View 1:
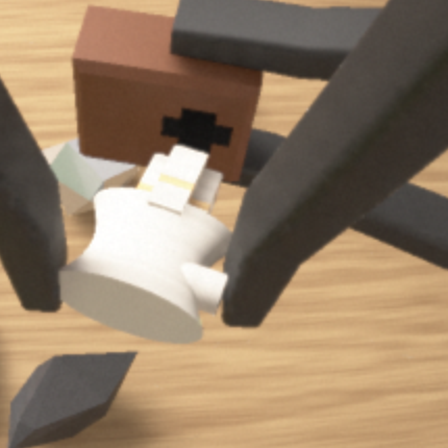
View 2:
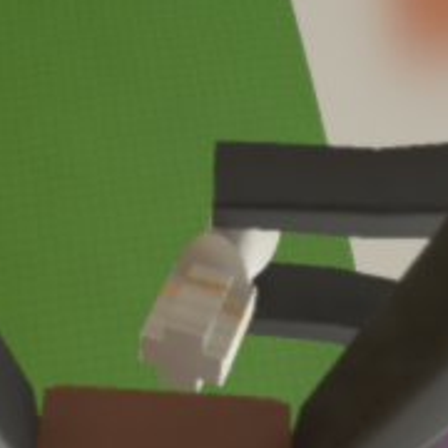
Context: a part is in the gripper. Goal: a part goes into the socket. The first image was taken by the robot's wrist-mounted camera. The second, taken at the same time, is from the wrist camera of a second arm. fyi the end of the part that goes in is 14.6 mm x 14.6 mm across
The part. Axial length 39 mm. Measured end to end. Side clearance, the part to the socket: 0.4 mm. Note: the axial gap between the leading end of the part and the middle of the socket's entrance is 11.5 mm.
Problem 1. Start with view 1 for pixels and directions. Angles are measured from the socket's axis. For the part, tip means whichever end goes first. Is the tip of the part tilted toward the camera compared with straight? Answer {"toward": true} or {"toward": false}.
{"toward": false}
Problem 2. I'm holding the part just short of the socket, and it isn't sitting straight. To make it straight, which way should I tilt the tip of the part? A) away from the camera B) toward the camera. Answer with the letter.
B
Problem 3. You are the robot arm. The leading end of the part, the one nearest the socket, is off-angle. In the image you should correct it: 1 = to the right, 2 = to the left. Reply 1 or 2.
2
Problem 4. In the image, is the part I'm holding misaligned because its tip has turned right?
Yes
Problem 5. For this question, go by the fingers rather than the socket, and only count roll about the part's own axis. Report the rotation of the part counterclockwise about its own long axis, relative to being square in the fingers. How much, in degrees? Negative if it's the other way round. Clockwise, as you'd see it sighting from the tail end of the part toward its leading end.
-3
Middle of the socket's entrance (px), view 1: x=196, y=131
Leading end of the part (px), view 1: x=187, y=175
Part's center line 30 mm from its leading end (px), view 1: x=139, y=274
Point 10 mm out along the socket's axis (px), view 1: x=189, y=169
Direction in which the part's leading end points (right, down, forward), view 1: [0.37, -0.68, 0.64]
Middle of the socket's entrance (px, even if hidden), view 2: x=177, y=422
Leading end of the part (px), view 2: x=180, y=360
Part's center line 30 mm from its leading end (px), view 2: x=232, y=247
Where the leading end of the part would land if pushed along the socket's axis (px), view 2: x=177, y=422
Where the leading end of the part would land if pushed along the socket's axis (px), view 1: x=195, y=131
